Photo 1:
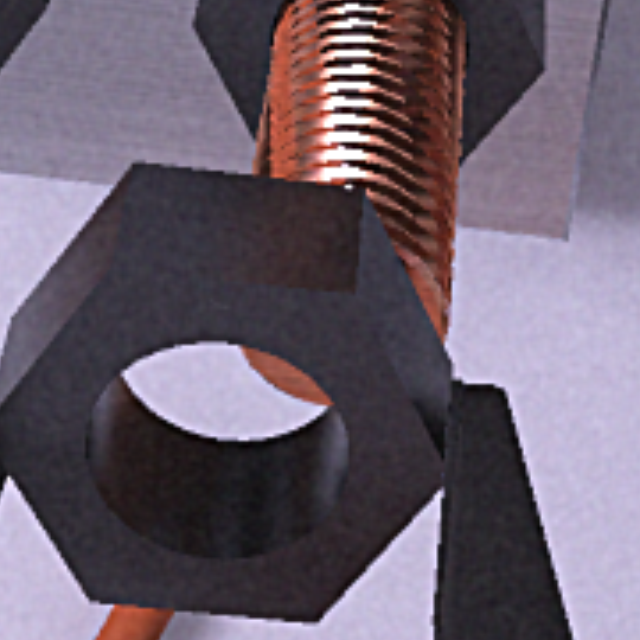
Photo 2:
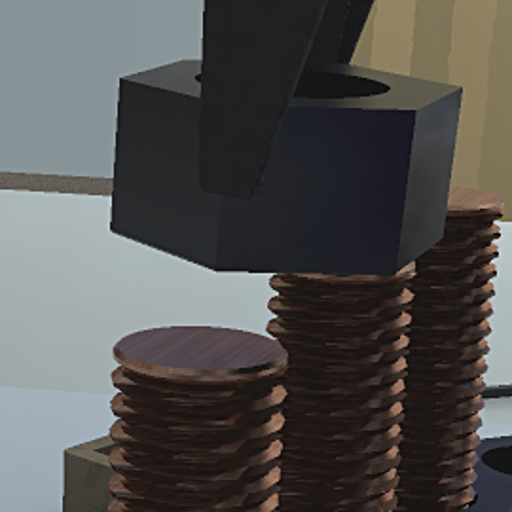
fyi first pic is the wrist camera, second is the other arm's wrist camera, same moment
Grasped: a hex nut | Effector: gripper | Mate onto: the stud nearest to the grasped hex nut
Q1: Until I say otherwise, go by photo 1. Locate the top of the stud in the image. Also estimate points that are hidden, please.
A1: (339, 324)
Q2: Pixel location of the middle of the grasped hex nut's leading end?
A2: (234, 338)
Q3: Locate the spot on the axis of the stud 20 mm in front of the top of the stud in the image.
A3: (320, 498)
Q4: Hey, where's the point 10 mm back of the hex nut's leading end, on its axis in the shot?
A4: (222, 422)
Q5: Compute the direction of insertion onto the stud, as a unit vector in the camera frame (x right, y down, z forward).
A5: [-0.01, -0.59, 0.81]
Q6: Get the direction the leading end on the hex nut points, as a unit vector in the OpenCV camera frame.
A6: [-0.03, -0.55, 0.83]
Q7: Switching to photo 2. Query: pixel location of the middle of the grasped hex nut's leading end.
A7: (276, 237)
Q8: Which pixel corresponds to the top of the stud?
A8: (199, 346)
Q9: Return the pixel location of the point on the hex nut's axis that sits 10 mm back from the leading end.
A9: (287, 124)
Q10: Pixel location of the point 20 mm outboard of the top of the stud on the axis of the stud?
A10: (210, 118)
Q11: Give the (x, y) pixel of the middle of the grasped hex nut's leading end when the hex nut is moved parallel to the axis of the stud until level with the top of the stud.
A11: (270, 334)
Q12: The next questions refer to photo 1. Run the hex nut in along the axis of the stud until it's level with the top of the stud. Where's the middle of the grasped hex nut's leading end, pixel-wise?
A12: (246, 265)
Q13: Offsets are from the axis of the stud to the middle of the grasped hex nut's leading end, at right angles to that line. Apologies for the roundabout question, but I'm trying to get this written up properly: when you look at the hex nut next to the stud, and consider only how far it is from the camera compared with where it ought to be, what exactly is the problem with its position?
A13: It's too close to the camera
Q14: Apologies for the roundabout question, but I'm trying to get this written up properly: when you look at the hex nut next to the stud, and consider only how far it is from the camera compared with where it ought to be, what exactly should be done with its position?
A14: Move it farther from the camera
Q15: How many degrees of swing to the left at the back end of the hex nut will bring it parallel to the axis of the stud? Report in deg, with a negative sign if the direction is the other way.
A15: 1
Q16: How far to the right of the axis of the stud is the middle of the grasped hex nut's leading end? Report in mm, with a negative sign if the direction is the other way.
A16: -7.0
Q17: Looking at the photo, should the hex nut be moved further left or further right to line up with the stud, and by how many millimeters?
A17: Further right, 7.0 mm
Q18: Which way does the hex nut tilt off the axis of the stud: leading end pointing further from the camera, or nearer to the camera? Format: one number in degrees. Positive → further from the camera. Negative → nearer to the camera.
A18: 3
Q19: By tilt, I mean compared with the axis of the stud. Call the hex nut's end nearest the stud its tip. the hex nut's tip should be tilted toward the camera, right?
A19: yes
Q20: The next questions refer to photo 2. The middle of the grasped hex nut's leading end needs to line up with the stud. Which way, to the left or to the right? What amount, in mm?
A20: Left, 6.1 mm
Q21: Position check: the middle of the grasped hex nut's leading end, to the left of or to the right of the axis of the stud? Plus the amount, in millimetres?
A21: Right, 6.1 mm
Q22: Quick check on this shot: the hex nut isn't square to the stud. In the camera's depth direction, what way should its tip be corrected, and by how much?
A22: Toward the camera, 2°
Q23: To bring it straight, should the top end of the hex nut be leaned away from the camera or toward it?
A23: Lean it 2 degrees away from the camera.
